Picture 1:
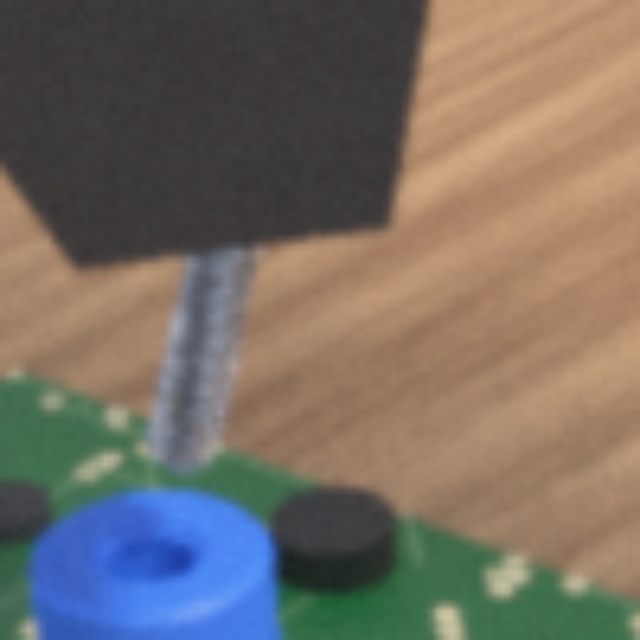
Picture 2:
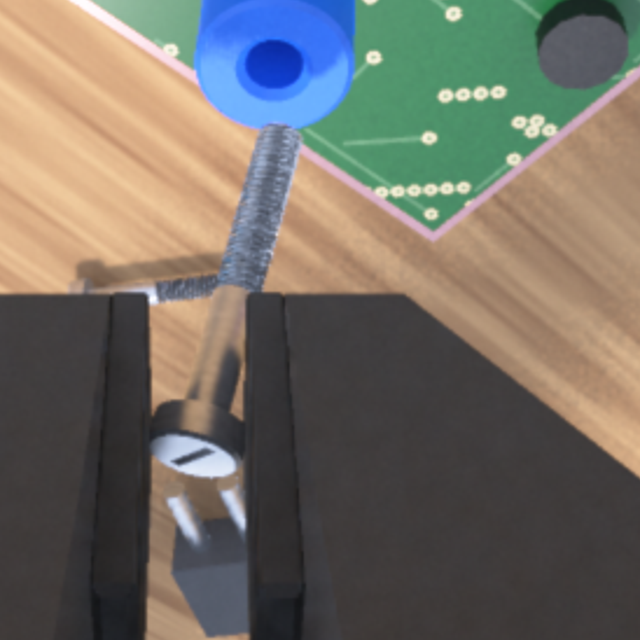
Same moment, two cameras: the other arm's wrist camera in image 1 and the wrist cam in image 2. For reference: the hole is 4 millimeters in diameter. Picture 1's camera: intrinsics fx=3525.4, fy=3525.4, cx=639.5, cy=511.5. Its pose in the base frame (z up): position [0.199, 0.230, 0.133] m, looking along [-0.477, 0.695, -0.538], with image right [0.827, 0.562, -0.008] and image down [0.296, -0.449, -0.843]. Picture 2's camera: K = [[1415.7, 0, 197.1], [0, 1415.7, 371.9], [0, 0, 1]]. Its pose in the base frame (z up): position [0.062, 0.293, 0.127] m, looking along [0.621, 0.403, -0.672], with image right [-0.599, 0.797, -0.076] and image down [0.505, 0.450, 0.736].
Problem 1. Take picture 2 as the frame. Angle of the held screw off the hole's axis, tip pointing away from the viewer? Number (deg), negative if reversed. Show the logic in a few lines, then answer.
Tip at (281, 135)
20 mm back along its center line: (207, 401)
If it were straight, that would be at (267, 359)
The difference has a component of 58.1 px away from the viewer
At about 11.69 px/mm, that's 58.1 / 11.69 = 5.0 mm
Its back end leans asin(5.0 / 20) = 14° that way, so its tip points toward the viewer
Answer: -14
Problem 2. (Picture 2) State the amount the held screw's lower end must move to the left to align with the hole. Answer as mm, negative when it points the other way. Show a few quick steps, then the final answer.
Tip at (281, 135), hole at (273, 70)
Gap along the axis ≈ 4.8 mm
Pushed straight in, it lands at (283, 91)
Its miss has a component of 10.9 px to the right
Scale that way ≈ 14.92 px/mm
Offset = 10.9 / 14.92 = 0.7 mm
Answer: 0.7
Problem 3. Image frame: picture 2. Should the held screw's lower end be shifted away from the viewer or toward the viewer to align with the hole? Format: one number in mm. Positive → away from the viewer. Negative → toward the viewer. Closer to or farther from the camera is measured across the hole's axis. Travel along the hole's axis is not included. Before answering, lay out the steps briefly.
Picture 2: tip at (281, 135), hole at (273, 70)
Picture 1: tip at (180, 449), hole at (149, 551)
Let g be the gap along the axis, d the offset away from picture 2's camera, and s the offset to the right in picture 2
s ≈ 0.7 mm
In picture 2 it looks 4.1 mm out along the axis: 0.58 g + 0.81 d - 0.01 s = 4.1
In picture 1 it looks 4.3 mm out along the axis: 0.84 g - 0.07 d + 0.54 s = 4.3
Solving: g = 4.8 mm, d = 1.6 mm
Answer: -1.6
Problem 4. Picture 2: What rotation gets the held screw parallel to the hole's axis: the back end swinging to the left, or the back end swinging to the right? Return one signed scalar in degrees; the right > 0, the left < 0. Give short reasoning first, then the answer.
Tip at (281, 135)
20 mm back along its center line: (207, 401)
If it were straight, that would be at (267, 359)
The difference has a component of 58.7 px to the left
At about 17.45 px/mm, that's 58.7 / 17.45 = 3.4 mm
Its back end leans asin(3.4 / 20) = 10° that way, so its tip points to the right
Answer: 10
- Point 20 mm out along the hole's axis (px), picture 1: (109, 145)
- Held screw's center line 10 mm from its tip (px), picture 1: (218, 274)
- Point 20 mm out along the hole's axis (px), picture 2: (260, 277)
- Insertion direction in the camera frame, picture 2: [0.08, -0.74, 0.67]
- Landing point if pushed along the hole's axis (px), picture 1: (188, 541)
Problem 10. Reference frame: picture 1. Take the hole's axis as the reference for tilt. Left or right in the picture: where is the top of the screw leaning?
Right
